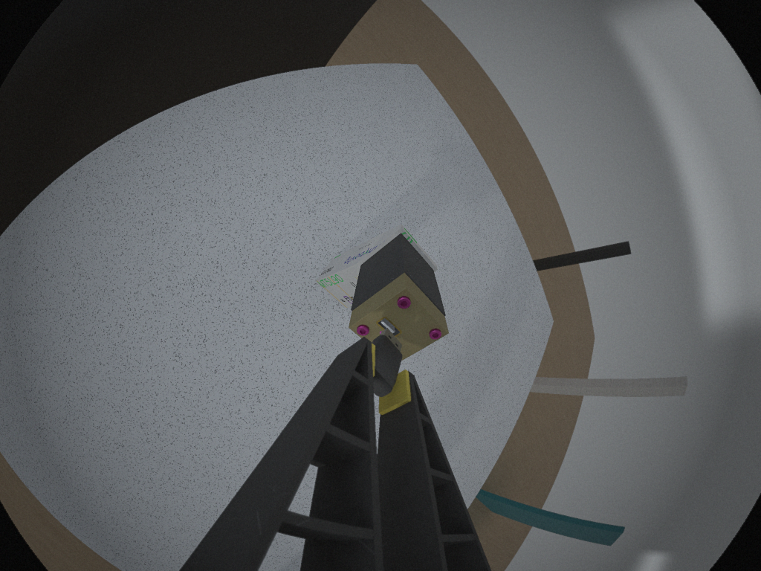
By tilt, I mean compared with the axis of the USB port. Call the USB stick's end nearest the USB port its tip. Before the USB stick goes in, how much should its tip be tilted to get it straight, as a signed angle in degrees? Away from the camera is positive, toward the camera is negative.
-17.8°
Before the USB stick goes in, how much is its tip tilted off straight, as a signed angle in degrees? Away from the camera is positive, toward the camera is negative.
+17.8°
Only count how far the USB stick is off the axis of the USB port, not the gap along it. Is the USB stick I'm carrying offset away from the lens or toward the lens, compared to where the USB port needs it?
It's offset away from the lens.
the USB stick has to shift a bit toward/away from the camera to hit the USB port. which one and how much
toward, 2.5 mm
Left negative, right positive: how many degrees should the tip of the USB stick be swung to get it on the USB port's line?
-9.0°
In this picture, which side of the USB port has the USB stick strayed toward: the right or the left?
It has strayed toward the right.
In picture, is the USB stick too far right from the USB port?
Yes
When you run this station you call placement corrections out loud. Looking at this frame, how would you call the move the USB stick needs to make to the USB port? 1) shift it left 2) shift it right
1
